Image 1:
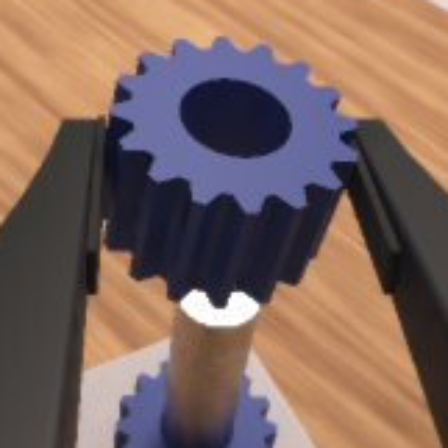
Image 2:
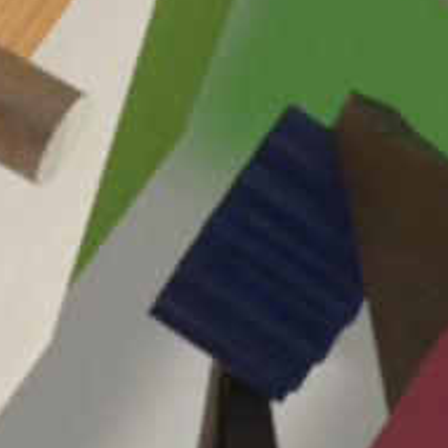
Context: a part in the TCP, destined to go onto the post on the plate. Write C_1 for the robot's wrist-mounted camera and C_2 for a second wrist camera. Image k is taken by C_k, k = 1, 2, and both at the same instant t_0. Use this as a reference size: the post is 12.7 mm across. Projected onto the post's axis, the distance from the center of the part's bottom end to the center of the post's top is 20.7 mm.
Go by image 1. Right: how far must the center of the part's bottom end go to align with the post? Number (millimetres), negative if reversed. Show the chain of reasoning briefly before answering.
Leading end at x=207, y=216, post at x=219, y=290
Gap along the axis ≈ 20.7 mm
Pushed straight on, it lands at x=195, y=308
Its miss has a component of 21.0 px left
Scale that way ≈ 6.81 px/mm
Offset = 21.0 / 6.81 = 3.1 mm
Final answer: 3.1
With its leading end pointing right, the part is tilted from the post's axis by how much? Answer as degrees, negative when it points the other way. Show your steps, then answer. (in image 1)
Leading end at x=207, y=216
10 mm back along its center line: x=222, y=164
If it were straight, that would be at x=215, y=163
The difference has a component of 7.1 px right
At about 8.18 px/mm, that's 7.1 / 8.18 = 0.9 mm
Its rear end leans asin(0.9 / 10) = 5° that way, so its leading end points left
Final answer: -5
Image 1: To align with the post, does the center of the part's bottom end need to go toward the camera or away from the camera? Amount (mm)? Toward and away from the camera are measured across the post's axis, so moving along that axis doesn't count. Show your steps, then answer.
Image 1: leading end at x=207, y=216, post at x=219, y=290
Image 2: leading end at x=218, y=210, post at x=64, y=141
Let g be the gap along the axis, d the offset away from image 1's camera, and s the offset to the right in image 1
s ≈ -3.1 mm
In image 1 it looks 9.1 mm out along the axis: 0.6 g + 0.8 d + 0.01 s = 9.1
In image 2 it looks 19.0 mm out along the axis: 0.97 g + 0.22 d + 0.06 s = 19.0
Solving: g = 20.7 mm, d = -4.1 mm
Final answer: away, 4.1 mm
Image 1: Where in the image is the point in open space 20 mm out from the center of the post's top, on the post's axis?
x=234, y=201
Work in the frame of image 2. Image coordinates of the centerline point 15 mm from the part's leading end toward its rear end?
x=326, y=283
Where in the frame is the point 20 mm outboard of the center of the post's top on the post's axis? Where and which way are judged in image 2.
x=207, y=223
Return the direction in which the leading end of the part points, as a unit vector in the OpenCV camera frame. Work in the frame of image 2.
[-0.83, -0.56, 0.00]
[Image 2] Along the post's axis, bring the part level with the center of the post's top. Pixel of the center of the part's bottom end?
x=64, y=122
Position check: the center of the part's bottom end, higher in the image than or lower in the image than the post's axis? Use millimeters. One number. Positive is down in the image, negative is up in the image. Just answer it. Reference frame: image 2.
-2.0
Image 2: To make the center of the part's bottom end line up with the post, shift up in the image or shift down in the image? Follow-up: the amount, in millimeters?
down, 2.0 mm
